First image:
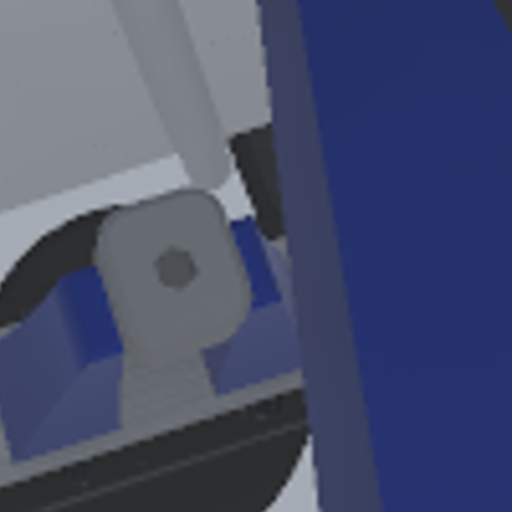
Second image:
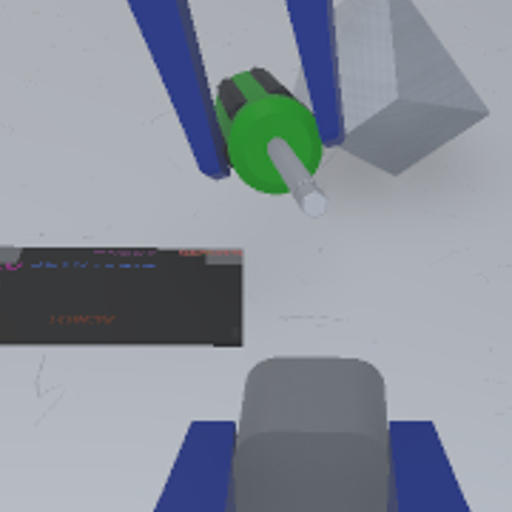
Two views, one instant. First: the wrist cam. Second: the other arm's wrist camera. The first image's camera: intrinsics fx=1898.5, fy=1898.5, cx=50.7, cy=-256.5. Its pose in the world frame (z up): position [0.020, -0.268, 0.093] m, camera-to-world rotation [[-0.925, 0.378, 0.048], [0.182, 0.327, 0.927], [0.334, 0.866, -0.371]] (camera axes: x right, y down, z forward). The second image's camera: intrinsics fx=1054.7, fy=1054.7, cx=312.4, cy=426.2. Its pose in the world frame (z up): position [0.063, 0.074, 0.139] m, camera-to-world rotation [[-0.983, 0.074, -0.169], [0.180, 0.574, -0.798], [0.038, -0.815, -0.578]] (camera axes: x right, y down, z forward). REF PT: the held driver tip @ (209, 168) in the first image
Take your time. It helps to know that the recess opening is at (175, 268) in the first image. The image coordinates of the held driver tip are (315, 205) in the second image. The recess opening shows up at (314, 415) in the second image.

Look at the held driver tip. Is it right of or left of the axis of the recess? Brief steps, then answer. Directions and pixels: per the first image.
Tip at (209, 168), recess at (175, 268)
Gap along the axis ≈ 63.0 mm
Pushed straight in, it lands at (163, 272)
Its miss has a component of 12.2 px left
Scale that way ≈ 8.12 px/mm
Offset = 12.2 / 8.12 = 1.5 mm
Answer: Left
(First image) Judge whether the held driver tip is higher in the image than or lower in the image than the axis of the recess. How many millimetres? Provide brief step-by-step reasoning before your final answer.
Tip at (209, 168), recess at (175, 268)
Gap along the axis ≈ 63.0 mm
Pushed straight in, it lands at (163, 272)
Its miss has a component of 4.6 px down in the image
Scale that way ≈ 8.34 px/mm
Offset = 4.6 / 8.34 = 0.6 mm
Answer: 0.6 mm lower
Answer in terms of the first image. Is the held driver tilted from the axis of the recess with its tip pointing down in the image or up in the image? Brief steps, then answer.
Tip at (209, 168)
30 mm back along its center line: (160, 40)
If it were straight, that would be at (243, 90)
The difference has a component of 53.0 px up in the image
At about 12.45 px/mm, that's 53.0 / 12.45 = 4.3 mm
Its rear end leans asin(4.3 / 30) = 8° that way, so its tip points down in the image
Answer: Down
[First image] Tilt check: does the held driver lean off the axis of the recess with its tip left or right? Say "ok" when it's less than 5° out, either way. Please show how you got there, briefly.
Tip at (209, 168)
30 mm back along its center line: (160, 40)
If it were straight, that would be at (243, 90)
The difference has a component of 80.1 px left
At about 12.65 px/mm, that's 80.1 / 12.65 = 6.3 mm
Its rear end leans asin(6.3 / 30) = 12° that way, so its tip points right
Answer: Right
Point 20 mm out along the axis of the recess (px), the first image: (188, 240)
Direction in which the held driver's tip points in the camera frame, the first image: [0.20, 0.52, 0.83]
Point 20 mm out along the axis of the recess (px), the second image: (318, 332)
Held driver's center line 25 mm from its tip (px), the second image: (298, 179)
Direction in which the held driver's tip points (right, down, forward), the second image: [0.13, 0.39, -0.91]
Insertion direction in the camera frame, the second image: [-0.03, 0.57, -0.82]
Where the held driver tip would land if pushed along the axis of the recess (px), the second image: (301, 414)
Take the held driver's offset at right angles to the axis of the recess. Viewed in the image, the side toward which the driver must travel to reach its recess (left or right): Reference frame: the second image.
Right
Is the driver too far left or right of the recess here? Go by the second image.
left
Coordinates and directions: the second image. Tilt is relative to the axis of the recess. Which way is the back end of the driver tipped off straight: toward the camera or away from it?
The back end is tipped away from the camera.
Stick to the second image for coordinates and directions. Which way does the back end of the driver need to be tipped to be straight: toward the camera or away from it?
The back end needs to be tipped toward the camera.
